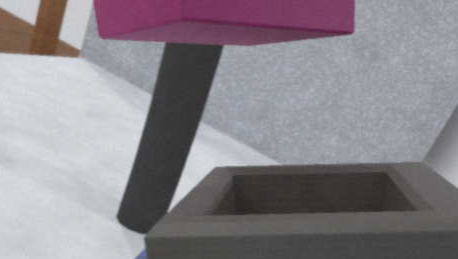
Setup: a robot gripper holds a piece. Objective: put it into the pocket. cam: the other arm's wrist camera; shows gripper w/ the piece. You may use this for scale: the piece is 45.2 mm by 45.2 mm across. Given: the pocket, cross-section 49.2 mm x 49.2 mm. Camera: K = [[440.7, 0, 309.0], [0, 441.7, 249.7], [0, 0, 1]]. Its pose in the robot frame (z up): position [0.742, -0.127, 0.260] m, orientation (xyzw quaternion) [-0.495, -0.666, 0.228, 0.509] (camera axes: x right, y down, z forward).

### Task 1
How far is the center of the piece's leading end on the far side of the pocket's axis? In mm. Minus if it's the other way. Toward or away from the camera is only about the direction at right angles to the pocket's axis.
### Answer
6

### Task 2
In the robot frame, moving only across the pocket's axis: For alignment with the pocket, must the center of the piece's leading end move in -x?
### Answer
No

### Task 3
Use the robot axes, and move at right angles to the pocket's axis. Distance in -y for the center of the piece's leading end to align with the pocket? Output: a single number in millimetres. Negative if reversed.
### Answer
-18

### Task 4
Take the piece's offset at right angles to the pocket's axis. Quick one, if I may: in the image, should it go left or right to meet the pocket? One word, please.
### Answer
right

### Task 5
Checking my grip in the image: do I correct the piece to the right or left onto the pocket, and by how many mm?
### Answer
Right, 20 mm

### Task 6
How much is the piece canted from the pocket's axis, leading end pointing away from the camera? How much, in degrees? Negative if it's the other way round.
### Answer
0

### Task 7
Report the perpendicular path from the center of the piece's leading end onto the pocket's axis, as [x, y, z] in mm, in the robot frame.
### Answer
[4.4, 17.6, 9.7]

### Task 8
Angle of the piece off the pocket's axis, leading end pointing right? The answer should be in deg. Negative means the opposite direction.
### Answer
-1

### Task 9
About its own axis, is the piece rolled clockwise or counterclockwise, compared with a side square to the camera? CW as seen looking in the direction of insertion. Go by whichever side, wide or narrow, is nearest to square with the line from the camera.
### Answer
Counterclockwise

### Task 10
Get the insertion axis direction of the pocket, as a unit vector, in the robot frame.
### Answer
[0.07, 0.47, -0.88]

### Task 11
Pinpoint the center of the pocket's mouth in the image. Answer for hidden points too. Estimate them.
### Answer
(309, 184)

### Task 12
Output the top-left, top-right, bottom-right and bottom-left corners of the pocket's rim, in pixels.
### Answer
(232, 169), (385, 165), (423, 208), (195, 213)

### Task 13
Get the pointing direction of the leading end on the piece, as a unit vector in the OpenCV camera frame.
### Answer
[0.01, 0.93, 0.36]

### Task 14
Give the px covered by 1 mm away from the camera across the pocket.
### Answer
0.9

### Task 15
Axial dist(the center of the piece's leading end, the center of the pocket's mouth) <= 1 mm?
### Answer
No

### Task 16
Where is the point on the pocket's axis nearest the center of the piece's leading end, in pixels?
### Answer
(305, 33)

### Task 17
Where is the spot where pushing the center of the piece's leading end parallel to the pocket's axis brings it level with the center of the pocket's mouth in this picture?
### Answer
(236, 182)

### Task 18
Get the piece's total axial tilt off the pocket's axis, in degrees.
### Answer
1
